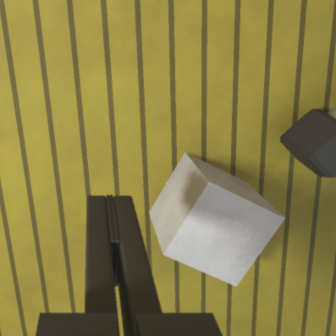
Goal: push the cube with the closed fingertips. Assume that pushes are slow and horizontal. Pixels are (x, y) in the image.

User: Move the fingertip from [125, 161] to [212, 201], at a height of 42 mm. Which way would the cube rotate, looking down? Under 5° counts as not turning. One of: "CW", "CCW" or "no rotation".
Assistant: CW
